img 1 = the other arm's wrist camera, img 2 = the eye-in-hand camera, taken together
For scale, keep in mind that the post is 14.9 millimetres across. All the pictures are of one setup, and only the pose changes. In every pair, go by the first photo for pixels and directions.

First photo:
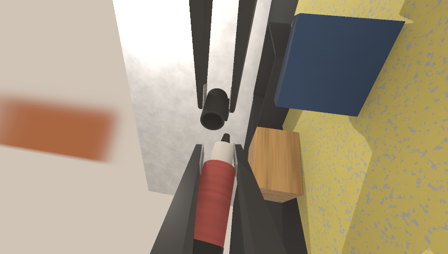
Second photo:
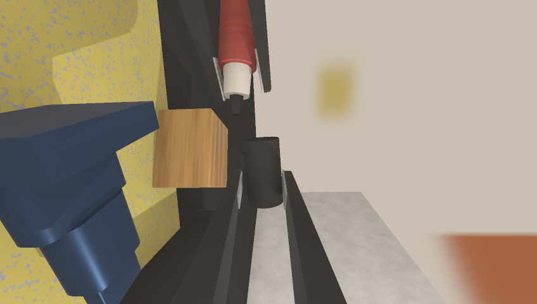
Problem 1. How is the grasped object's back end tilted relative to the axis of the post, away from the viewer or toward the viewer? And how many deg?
away, 12°
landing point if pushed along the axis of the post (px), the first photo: (208, 133)

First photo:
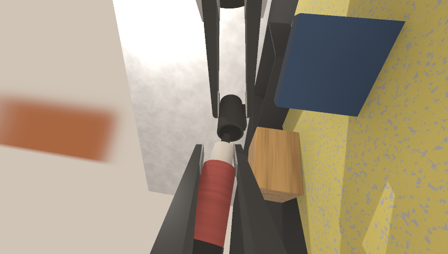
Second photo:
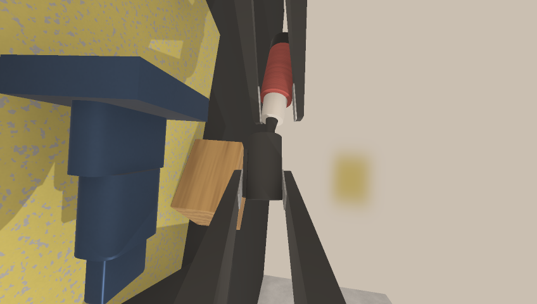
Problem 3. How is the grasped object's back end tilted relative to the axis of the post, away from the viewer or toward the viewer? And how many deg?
away, 9°
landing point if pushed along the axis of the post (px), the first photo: (229, 135)

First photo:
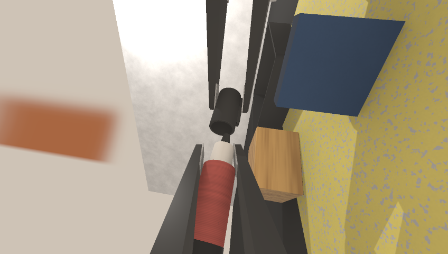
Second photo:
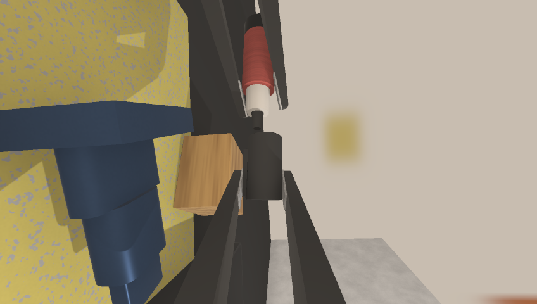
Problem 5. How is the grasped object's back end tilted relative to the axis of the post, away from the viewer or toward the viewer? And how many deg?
0°
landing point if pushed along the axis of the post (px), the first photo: (220, 134)

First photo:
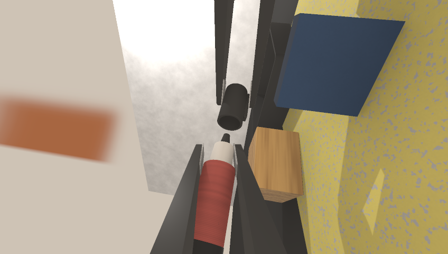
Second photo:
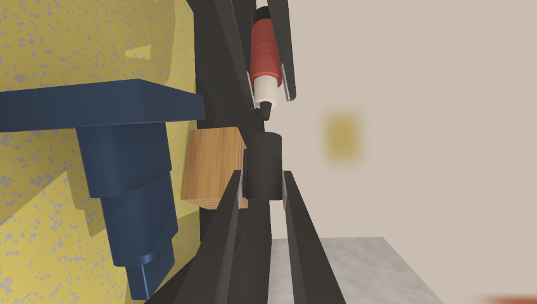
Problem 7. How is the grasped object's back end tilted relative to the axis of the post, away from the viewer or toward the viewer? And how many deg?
0°
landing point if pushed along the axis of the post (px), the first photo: (226, 135)

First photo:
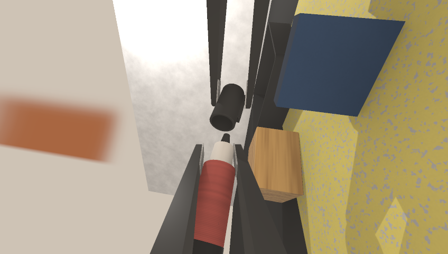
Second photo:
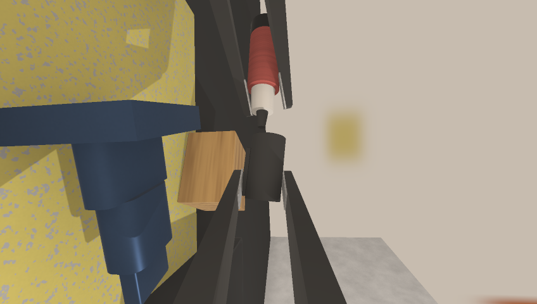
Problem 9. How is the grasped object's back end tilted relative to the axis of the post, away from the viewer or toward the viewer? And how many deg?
away, 2°
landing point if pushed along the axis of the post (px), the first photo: (219, 131)

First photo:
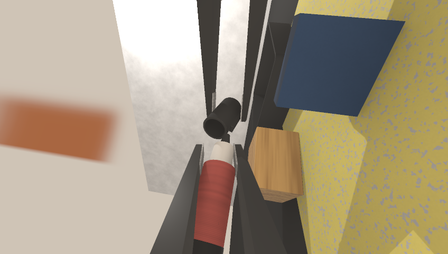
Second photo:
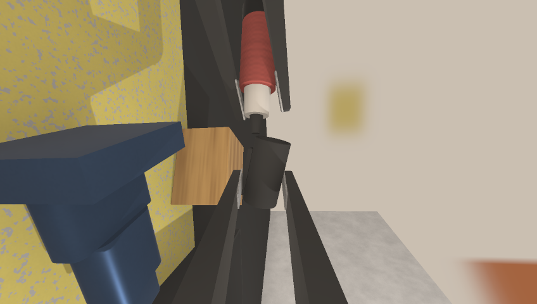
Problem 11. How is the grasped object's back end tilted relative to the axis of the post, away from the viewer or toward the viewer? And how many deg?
away, 15°
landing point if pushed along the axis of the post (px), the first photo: (213, 132)
